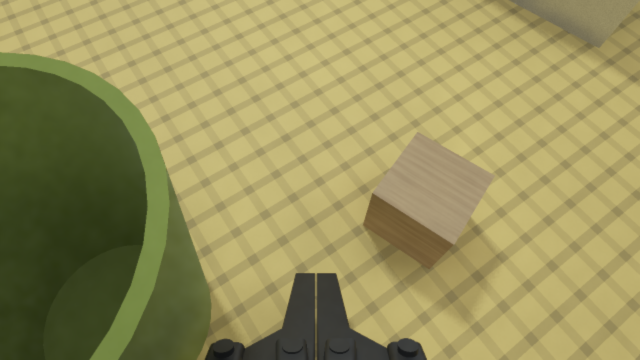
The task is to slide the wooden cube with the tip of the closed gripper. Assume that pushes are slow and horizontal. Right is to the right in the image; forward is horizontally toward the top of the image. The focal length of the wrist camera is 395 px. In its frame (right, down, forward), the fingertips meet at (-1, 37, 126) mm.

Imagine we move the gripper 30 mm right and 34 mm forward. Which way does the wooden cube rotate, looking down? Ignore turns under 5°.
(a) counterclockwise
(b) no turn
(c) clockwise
c

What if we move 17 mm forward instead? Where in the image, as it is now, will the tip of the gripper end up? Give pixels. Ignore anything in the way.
(316, 243)

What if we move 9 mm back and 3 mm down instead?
(315, 325)
